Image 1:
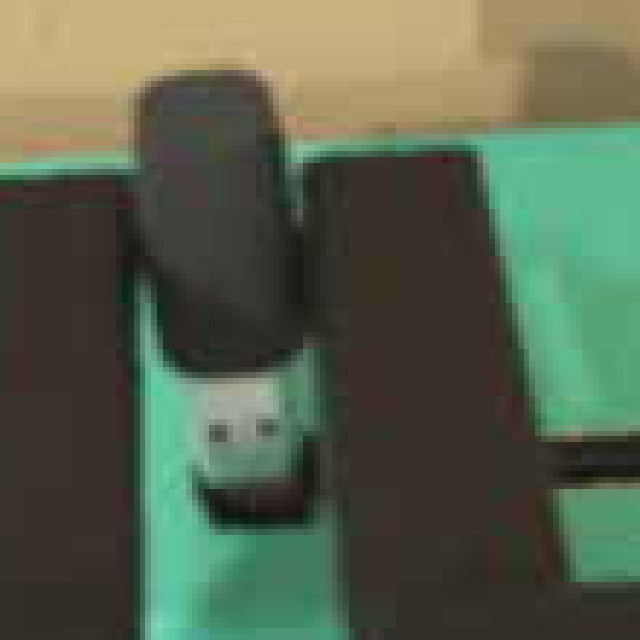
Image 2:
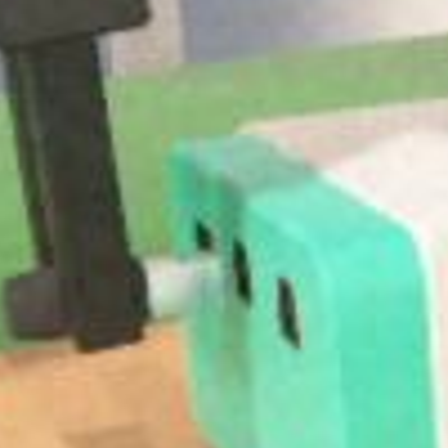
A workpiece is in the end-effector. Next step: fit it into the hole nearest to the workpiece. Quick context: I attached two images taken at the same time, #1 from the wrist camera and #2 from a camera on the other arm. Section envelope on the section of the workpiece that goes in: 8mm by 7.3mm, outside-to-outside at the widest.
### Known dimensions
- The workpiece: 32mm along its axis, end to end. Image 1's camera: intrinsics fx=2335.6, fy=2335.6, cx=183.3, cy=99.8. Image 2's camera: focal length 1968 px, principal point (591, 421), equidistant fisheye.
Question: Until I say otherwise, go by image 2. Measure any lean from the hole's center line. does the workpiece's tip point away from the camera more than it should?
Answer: yes
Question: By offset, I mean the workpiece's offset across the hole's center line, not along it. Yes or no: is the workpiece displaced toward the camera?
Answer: Yes
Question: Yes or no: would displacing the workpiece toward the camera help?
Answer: No
